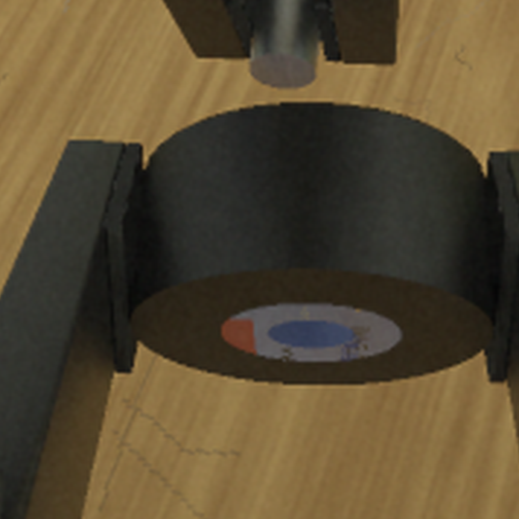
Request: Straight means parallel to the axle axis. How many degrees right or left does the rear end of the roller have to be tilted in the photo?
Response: 4° left.
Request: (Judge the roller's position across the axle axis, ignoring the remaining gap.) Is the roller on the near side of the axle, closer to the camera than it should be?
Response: No
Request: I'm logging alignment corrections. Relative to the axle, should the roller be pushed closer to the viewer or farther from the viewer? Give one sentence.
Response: It should be pushed closer to the viewer.
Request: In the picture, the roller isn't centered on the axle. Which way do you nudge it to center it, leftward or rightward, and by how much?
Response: Leftward, 5.1 mm
